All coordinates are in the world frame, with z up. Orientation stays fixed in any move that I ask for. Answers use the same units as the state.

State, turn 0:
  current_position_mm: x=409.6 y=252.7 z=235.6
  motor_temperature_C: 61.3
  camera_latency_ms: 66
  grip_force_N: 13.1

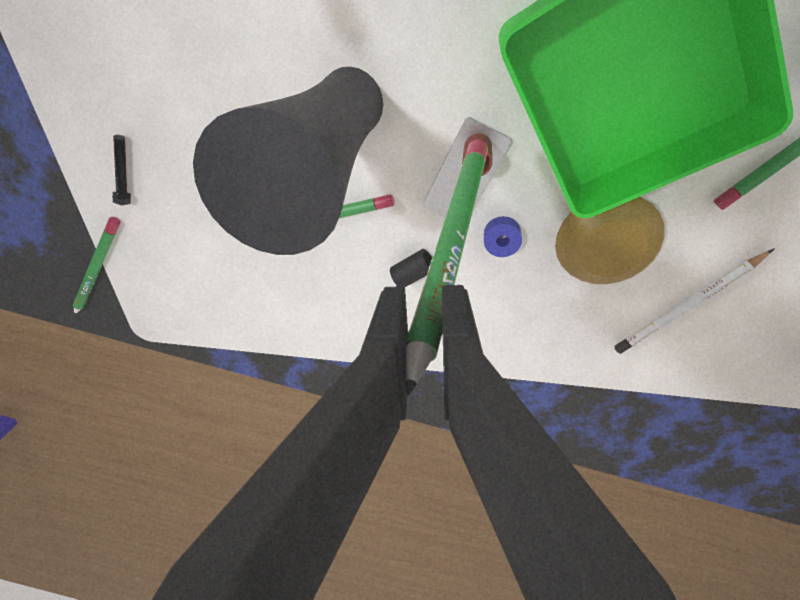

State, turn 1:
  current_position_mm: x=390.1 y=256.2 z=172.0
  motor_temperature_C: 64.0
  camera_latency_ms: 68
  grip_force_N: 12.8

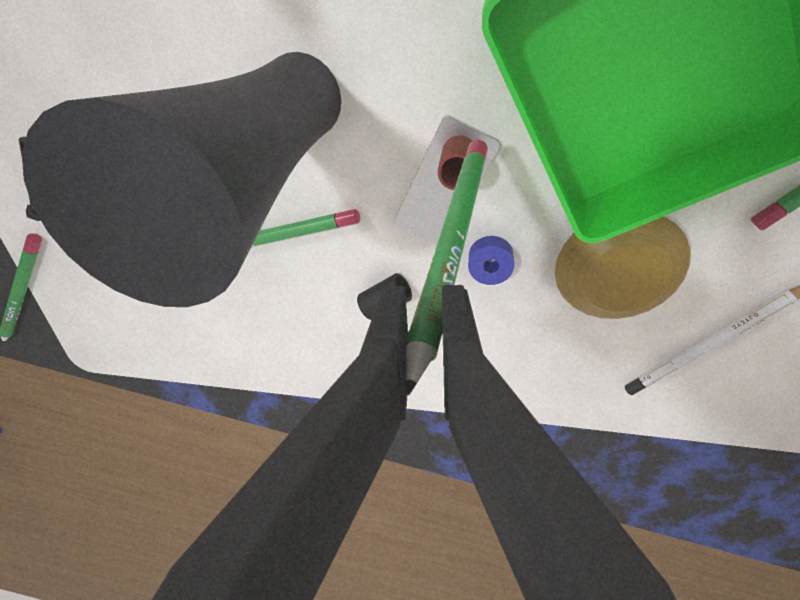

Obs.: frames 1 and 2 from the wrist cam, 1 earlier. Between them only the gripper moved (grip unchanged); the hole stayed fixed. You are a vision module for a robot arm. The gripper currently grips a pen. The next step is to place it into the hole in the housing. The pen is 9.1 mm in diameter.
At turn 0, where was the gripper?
x=409.6 y=252.7 z=235.6
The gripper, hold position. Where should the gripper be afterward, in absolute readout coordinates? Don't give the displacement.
x=390.1 y=256.2 z=172.0
